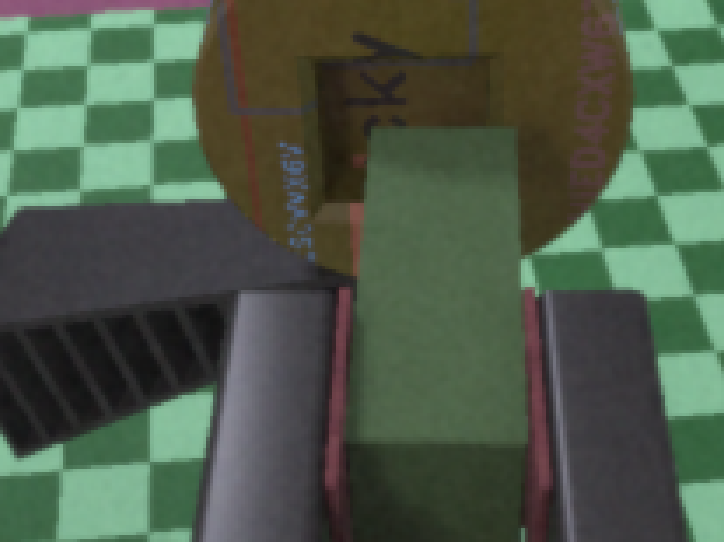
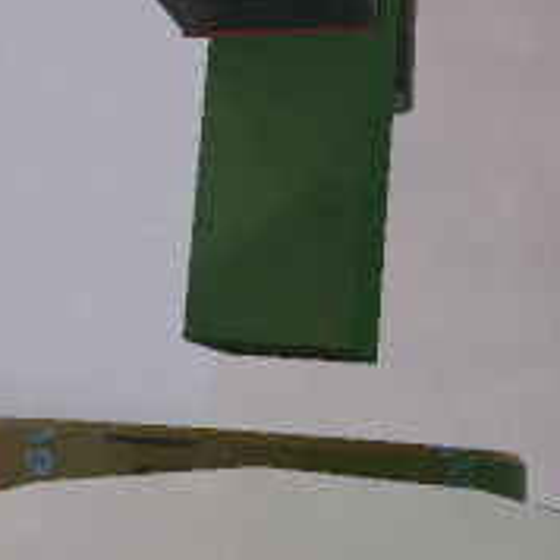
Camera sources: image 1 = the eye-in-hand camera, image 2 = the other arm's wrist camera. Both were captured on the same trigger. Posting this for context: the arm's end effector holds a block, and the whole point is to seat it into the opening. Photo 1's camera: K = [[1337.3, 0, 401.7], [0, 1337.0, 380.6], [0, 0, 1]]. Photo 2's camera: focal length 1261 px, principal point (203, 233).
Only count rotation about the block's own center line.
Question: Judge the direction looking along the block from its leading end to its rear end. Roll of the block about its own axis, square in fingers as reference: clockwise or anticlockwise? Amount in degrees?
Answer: 0.0°
